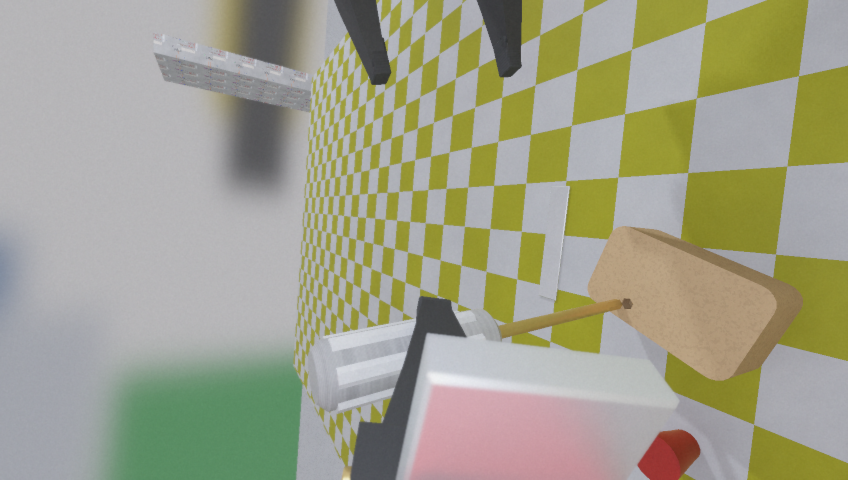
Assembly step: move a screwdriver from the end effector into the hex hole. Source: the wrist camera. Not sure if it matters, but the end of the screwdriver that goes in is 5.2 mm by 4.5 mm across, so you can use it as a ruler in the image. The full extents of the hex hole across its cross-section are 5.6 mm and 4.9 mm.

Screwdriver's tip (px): (617, 303)
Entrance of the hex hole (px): (627, 303)
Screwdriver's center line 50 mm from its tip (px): (542, 321)
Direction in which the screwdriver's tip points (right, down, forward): [0.88, -0.07, 0.47]

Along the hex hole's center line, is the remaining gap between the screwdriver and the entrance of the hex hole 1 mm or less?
Yes
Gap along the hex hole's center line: 1 mm
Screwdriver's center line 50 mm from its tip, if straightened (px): (546, 309)
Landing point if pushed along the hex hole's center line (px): (618, 303)
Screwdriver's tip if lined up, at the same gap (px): (626, 304)

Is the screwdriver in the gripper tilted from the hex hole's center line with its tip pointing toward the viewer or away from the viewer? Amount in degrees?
Toward, 4°

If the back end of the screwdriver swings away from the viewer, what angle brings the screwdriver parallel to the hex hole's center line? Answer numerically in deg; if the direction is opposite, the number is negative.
-4

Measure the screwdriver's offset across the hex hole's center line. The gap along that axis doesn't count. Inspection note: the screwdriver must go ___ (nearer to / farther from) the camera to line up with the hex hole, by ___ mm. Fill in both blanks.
Nearer to, 4 mm

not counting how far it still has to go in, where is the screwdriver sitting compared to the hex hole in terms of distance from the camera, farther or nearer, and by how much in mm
farther, 4 mm

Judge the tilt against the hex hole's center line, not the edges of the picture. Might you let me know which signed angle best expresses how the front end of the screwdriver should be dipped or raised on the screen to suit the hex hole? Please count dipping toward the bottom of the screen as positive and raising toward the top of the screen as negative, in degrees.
+6°

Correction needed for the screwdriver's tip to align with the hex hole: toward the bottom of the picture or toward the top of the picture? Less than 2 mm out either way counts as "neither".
neither
